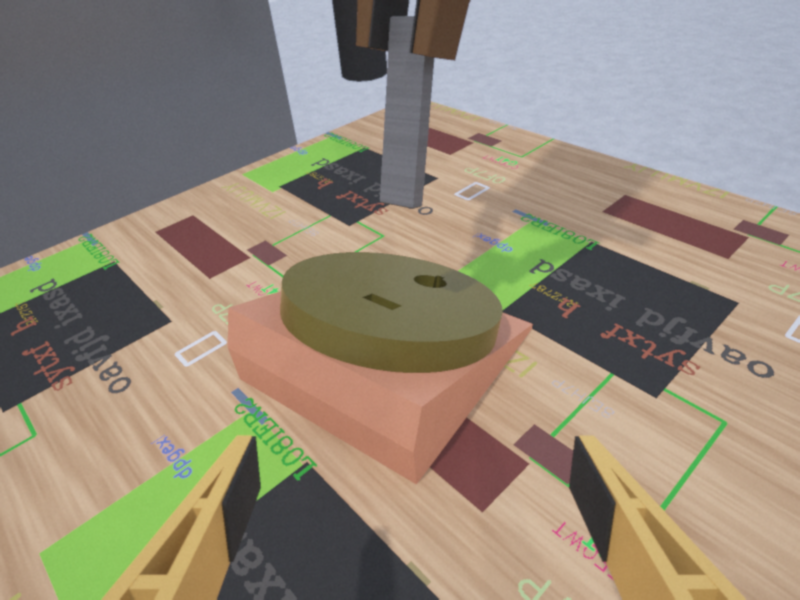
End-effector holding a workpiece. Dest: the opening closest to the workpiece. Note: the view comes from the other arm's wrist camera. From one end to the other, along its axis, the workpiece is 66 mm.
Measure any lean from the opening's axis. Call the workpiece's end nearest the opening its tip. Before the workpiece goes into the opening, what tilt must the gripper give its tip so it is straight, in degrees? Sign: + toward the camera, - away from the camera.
-3°
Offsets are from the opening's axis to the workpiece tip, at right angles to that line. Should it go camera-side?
No.
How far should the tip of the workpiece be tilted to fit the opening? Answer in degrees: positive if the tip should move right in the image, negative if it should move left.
-4°
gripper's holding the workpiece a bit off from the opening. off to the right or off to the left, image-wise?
to the right
